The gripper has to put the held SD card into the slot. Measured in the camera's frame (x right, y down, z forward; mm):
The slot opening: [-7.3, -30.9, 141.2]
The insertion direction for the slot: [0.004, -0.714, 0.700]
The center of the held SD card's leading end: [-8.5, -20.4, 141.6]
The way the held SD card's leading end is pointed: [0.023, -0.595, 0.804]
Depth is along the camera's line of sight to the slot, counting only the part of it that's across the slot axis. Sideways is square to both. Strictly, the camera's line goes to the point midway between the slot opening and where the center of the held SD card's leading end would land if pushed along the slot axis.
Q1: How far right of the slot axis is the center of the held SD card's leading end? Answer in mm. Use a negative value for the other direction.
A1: 0

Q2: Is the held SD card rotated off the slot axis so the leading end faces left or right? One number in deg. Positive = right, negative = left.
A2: 2.0

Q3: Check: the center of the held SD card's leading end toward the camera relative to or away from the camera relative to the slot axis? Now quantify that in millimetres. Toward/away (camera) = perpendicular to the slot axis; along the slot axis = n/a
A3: away, 8 mm

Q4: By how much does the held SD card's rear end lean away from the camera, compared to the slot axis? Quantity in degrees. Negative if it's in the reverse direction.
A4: -8.9
